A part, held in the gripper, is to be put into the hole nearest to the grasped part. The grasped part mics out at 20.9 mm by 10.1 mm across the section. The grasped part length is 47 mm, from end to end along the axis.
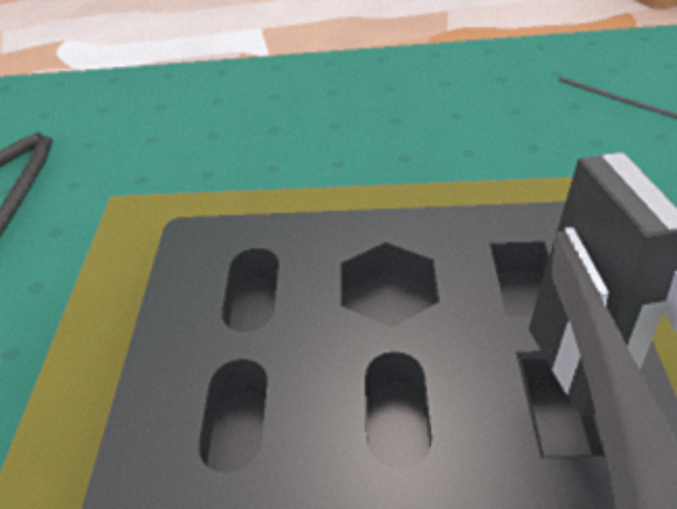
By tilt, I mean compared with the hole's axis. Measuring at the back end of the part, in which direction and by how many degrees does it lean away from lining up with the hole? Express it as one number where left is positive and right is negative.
-8°
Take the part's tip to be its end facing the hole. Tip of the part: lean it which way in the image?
Right
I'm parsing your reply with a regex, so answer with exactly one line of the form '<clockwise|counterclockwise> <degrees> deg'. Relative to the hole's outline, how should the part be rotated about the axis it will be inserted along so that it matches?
clockwise 17 deg
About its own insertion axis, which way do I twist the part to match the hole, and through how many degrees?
Clockwise, through 17 degrees.
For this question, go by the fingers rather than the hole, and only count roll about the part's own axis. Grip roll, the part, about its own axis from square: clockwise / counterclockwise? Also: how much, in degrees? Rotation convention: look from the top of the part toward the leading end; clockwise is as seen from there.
Counterclockwise, 16 deg
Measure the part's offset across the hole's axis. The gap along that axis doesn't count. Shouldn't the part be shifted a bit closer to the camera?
No
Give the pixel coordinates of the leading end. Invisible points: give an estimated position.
[573, 367]
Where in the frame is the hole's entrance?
[560, 400]
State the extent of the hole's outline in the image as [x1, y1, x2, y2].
[521, 353, 605, 452]
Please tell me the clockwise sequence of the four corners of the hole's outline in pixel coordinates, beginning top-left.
[521, 355], [575, 353], [605, 450], [545, 452]
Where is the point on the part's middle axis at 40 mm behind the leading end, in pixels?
[624, 218]
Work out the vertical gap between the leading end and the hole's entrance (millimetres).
12 mm
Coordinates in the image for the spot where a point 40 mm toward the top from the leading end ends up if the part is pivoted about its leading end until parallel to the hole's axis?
[592, 217]
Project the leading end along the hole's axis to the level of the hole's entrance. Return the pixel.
[569, 405]
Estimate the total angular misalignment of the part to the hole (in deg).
9 deg
